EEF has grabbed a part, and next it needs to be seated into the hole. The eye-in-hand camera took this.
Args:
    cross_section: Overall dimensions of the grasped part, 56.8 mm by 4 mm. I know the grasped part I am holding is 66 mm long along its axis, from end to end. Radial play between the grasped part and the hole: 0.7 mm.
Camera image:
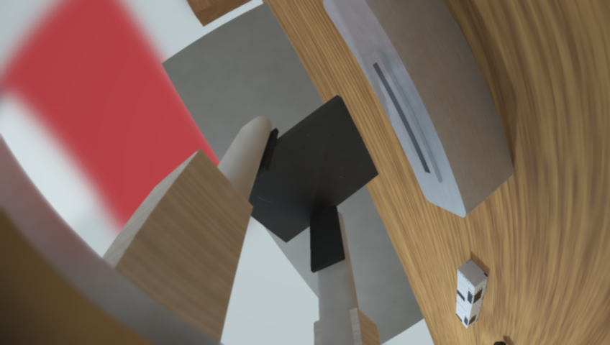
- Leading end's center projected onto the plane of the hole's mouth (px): (391, 121)
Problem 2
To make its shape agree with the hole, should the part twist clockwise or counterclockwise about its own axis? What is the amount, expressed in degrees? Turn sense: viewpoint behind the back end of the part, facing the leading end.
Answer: Counterclockwise, 32°
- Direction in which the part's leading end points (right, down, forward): [0.80, -0.60, -0.03]
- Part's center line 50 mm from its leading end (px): (280, 199)
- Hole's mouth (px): (404, 119)
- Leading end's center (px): (361, 139)
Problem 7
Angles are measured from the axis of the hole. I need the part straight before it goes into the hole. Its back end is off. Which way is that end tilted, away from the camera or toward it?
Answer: Away from the camera.
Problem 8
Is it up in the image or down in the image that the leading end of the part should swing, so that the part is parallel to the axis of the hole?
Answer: Down
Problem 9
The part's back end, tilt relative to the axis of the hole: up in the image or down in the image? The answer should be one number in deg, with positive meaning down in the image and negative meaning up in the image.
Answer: 6
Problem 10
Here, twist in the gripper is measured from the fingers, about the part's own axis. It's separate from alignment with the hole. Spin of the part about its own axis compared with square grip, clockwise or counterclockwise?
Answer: Clockwise
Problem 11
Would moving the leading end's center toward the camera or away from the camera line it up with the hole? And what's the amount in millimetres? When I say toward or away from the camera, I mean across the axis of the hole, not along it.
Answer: Toward, 14.0 mm
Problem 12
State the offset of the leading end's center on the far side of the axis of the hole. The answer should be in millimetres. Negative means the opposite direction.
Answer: 14.0
